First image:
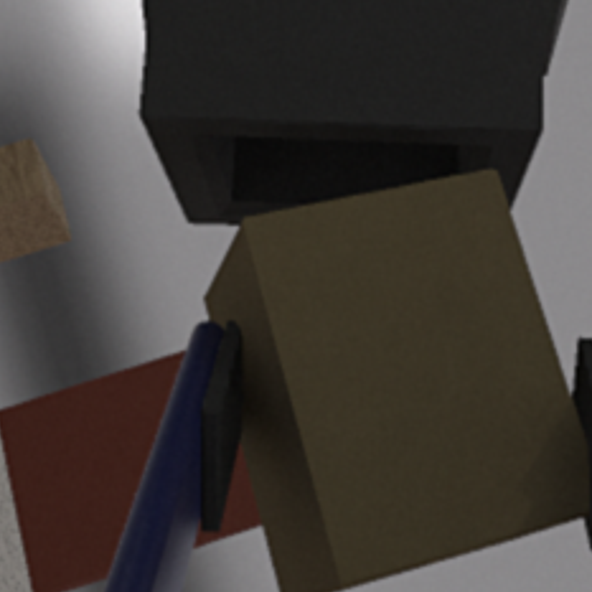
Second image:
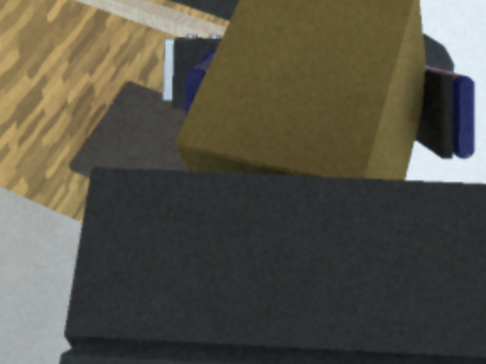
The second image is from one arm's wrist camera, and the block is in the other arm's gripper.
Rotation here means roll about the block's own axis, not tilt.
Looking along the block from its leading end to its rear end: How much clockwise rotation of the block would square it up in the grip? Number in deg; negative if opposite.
15
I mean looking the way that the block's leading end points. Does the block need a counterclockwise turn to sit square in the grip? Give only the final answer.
yes
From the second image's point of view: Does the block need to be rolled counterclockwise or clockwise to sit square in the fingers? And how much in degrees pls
clockwise, 15°
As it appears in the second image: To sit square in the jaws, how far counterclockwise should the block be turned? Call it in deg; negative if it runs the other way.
-15
